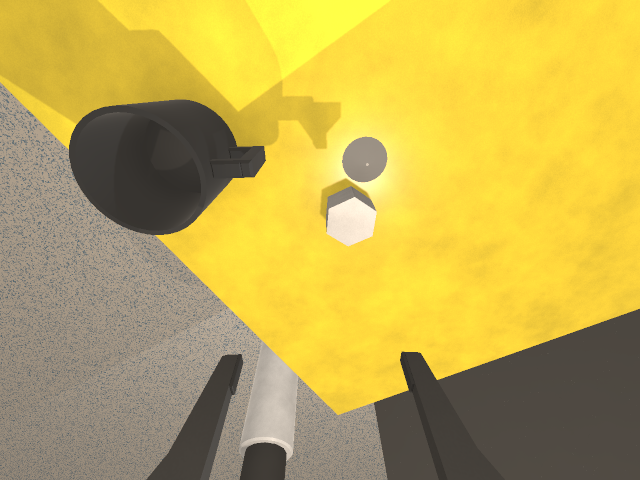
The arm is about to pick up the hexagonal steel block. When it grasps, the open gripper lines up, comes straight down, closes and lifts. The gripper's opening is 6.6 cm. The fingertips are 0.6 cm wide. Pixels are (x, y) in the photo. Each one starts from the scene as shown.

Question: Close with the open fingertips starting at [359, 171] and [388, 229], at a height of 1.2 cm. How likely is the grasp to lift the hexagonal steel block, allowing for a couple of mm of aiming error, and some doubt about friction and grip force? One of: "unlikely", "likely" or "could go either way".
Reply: unlikely

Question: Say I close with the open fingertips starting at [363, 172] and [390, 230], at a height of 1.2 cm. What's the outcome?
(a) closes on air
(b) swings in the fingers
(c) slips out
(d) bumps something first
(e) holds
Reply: d

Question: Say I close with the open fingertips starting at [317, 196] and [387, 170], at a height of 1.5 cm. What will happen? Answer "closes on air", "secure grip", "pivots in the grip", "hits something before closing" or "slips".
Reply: closes on air

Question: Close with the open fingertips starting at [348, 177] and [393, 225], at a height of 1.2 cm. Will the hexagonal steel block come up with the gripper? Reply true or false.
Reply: false

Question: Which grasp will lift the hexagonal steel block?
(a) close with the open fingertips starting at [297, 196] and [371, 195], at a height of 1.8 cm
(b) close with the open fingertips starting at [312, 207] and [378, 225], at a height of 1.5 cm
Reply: (b)

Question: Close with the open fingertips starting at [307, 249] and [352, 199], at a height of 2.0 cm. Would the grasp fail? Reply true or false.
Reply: true
